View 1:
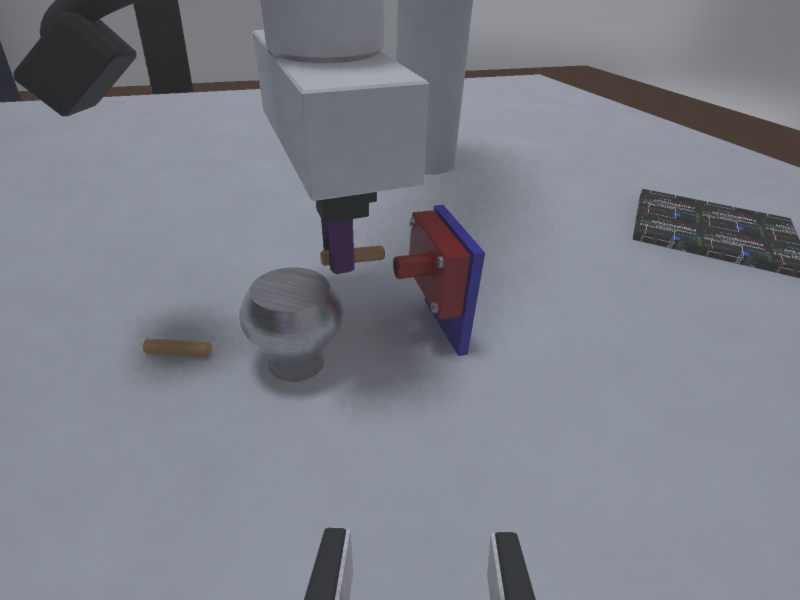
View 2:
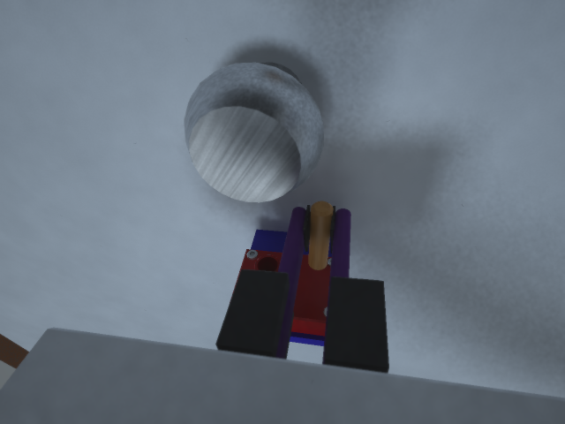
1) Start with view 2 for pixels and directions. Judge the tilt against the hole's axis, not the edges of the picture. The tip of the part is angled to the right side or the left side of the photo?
It is angled to the left side.
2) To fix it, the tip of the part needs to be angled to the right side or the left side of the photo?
It needs to be angled to the right side.
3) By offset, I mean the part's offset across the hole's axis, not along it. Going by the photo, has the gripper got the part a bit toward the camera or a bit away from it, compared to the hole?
A bit toward the camera, 1.1 mm.
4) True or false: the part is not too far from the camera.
True
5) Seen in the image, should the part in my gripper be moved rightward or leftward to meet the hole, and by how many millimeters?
Leftward, 26.1 mm
